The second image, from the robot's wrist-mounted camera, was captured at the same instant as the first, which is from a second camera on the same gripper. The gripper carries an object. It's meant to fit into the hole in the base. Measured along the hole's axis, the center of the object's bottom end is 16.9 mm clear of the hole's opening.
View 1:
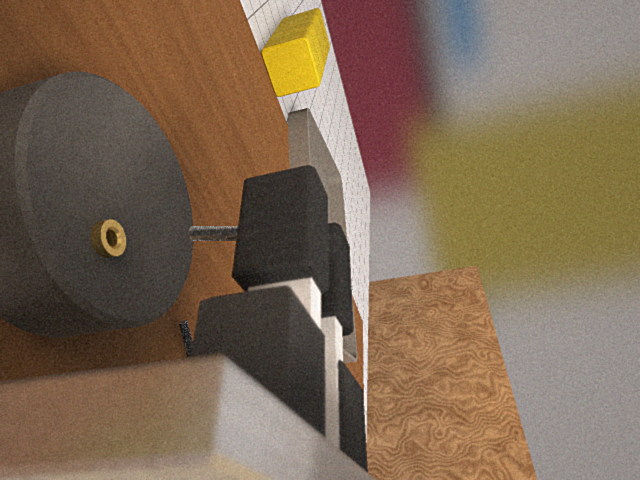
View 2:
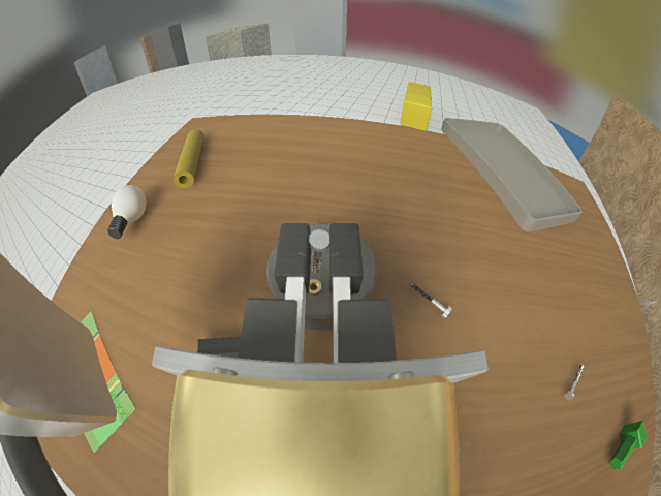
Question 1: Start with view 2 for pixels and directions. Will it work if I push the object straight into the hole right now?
Not yet. Tilt the object's rear end 4° left and 9° away from the camera, pivoting on its leading end. Shift the object 1.8 mm left and 1.4 mm away from the camera. Then slide it straight in.
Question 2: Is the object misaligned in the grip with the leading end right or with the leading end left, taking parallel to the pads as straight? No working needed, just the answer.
left
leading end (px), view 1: (192, 233)
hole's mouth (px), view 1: (113, 237)
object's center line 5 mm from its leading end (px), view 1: (215, 233)
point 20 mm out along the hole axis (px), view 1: (201, 219)
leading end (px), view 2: (315, 270)
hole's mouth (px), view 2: (313, 286)
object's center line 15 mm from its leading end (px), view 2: (317, 254)
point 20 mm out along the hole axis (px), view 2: (310, 263)
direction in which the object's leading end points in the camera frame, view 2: [-0.10, 0.45, 0.89]
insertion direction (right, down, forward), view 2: [0.00, 0.59, 0.81]
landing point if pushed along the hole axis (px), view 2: (317, 288)
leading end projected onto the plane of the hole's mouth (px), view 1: (118, 247)
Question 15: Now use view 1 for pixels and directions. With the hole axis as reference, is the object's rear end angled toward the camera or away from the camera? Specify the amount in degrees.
2° toward
